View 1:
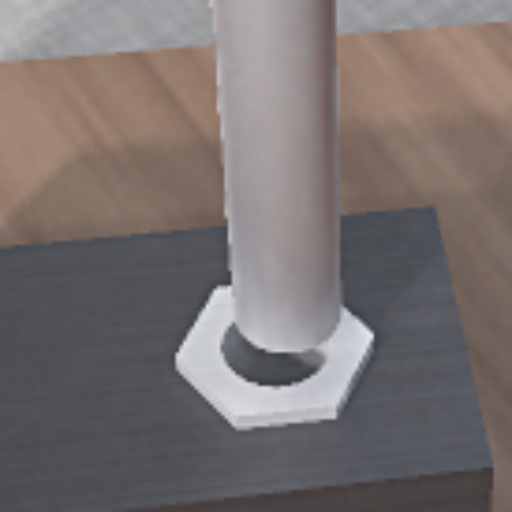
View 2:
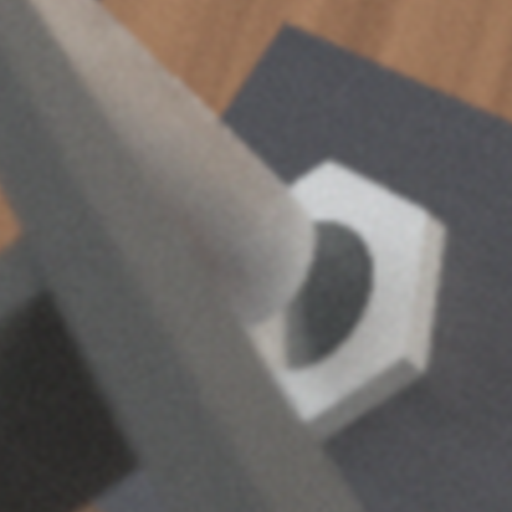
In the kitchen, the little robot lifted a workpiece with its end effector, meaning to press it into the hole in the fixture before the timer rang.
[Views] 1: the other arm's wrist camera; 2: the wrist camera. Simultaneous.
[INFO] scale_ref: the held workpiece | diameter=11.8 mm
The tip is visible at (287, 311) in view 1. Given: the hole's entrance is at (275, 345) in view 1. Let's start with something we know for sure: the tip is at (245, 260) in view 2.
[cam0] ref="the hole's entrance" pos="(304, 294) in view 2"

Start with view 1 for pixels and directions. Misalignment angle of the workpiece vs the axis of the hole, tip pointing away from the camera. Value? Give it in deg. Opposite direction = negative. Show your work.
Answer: If it were straight, the workpiece would be seen about 41° from end-on
It's seen about 39° from end-on
Its back end leans 41 - 39 = 2° closer to the camera, so its tip points farther from the camera
Answer: 2
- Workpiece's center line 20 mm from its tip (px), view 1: (282, 190)
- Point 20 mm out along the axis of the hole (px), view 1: (271, 222)
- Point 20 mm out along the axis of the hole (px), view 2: (126, 135)
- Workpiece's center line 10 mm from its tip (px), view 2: (160, 178)
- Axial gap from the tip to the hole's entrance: 4.6 mm
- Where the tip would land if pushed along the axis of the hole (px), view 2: (285, 296)
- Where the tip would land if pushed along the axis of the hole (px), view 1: (288, 338)
